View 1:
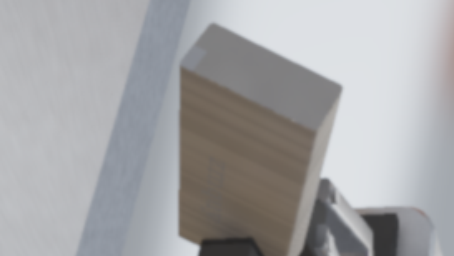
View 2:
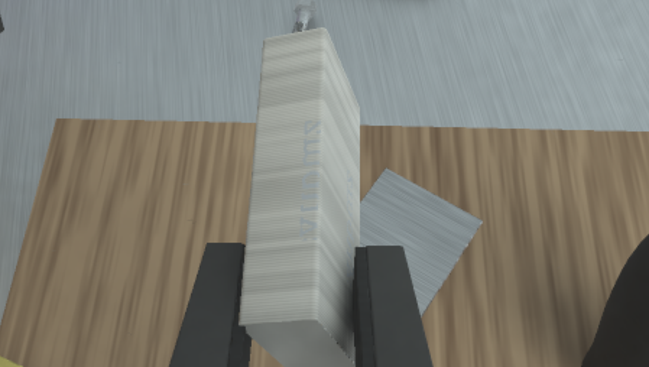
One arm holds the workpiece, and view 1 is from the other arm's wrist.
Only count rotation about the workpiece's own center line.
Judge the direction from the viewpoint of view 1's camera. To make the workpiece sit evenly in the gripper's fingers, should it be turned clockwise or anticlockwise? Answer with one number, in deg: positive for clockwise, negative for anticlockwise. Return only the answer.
-17.7

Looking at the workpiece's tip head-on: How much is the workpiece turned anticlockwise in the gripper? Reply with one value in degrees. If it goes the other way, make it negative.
-17.7

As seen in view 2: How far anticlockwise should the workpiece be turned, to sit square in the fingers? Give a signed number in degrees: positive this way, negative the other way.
-17.7
